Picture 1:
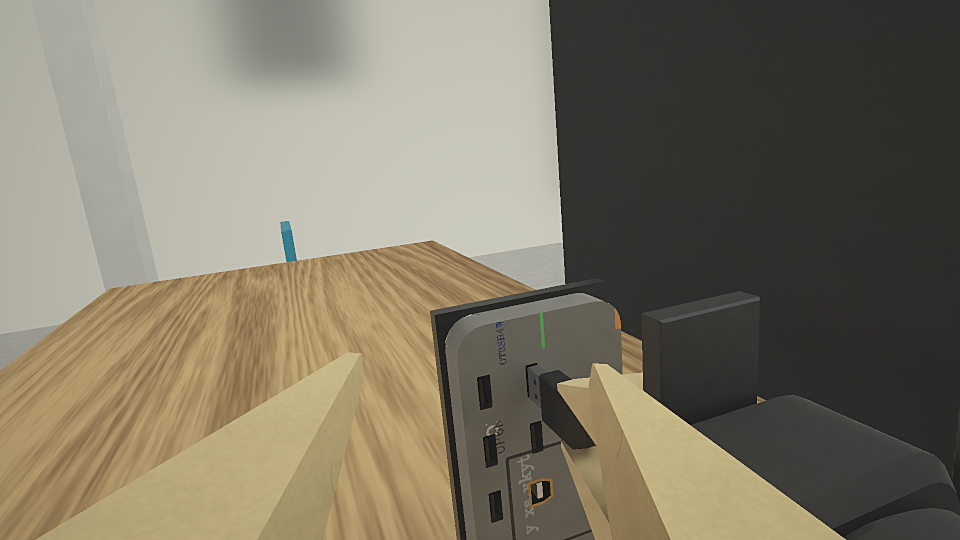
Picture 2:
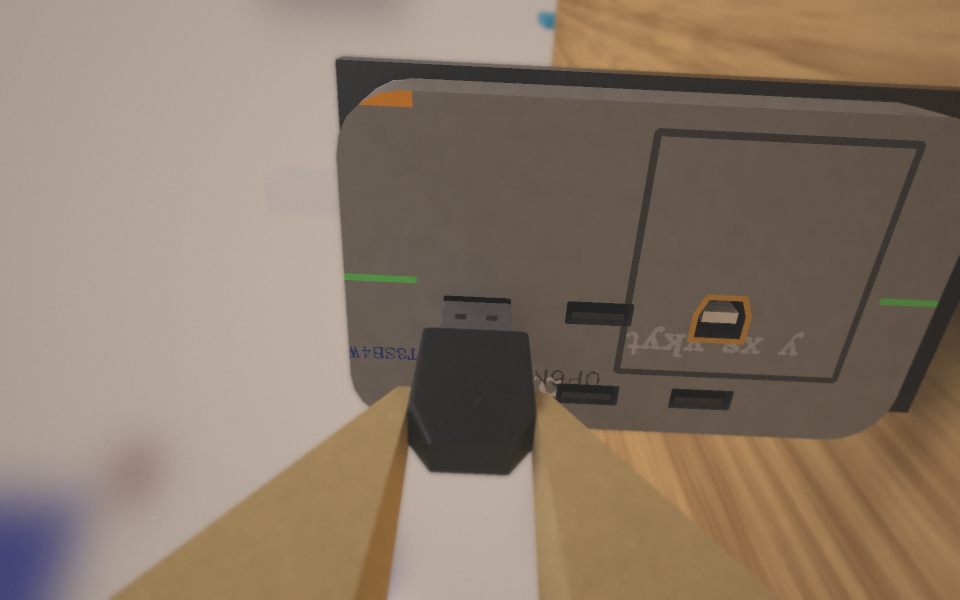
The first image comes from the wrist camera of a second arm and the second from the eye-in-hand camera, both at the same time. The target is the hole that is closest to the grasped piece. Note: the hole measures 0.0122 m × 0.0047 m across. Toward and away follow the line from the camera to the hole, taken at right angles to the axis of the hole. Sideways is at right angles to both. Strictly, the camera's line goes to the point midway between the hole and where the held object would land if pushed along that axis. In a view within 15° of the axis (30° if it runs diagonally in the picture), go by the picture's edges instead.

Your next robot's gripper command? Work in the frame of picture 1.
It's lined up and straight, so slide it straight in.
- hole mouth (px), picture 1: (532, 380)
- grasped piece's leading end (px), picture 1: (534, 381)
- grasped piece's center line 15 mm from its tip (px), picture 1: (554, 398)
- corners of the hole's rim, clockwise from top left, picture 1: (525, 365), (537, 362), (539, 394), (527, 397)
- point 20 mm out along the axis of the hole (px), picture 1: (560, 403)
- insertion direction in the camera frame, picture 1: [-0.36, -0.18, 0.91]
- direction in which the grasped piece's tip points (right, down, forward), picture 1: [-0.36, -0.18, 0.91]
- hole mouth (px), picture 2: (476, 308)
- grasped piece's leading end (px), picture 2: (476, 312)
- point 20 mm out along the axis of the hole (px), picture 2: (474, 371)
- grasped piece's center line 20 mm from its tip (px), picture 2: (473, 377)
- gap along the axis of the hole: 1 mm
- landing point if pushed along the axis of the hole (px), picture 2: (476, 308)
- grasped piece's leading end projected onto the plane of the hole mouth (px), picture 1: (532, 380)
